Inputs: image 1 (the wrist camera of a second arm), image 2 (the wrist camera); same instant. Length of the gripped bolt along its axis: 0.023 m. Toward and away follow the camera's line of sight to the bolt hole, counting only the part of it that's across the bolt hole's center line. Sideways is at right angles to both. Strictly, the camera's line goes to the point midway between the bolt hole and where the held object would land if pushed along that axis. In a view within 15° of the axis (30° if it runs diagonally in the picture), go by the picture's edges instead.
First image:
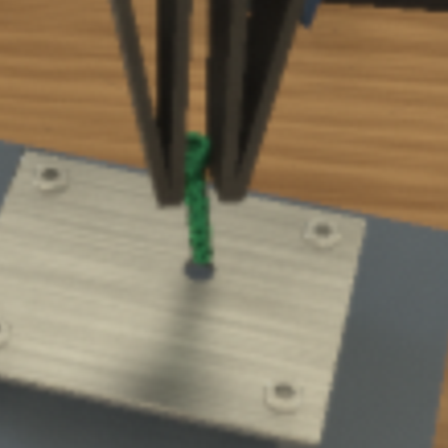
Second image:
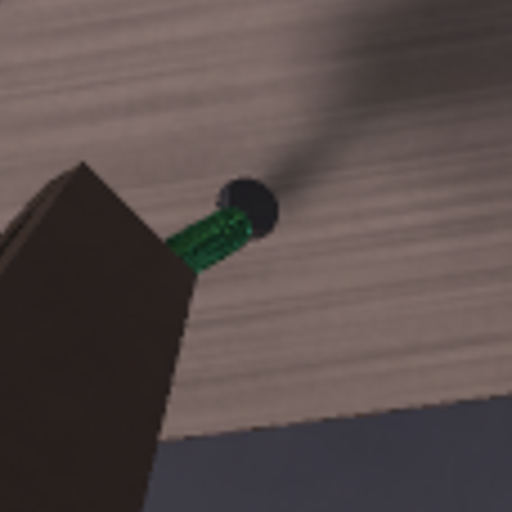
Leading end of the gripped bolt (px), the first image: [202, 256]
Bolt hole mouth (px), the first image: [199, 269]
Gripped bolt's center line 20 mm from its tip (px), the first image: [193, 159]
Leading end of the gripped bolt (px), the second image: [230, 228]
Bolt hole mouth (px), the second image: [247, 209]
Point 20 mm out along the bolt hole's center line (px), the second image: [85, 335]
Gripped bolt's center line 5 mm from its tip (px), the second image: [197, 247]
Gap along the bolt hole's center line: 2.3 mm
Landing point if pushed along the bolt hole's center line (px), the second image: [247, 215]
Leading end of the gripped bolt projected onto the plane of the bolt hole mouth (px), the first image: [200, 267]
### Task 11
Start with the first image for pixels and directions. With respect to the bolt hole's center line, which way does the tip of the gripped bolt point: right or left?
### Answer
Right
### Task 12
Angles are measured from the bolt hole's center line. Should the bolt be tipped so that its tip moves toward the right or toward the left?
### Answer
Its tip should move toward the left.
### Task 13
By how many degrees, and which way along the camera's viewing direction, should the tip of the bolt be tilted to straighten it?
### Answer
7° toward the camera
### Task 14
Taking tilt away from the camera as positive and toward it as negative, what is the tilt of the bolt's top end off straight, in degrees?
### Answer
-7°
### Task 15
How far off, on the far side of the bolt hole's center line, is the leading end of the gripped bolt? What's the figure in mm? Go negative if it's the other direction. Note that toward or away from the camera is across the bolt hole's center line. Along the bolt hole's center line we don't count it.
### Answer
0.4
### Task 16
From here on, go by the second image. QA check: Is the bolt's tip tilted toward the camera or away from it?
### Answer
The tip is tilted 9° away from the camera.
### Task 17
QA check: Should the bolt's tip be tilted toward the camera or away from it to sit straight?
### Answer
The tip should be tilted 9° toward the camera.
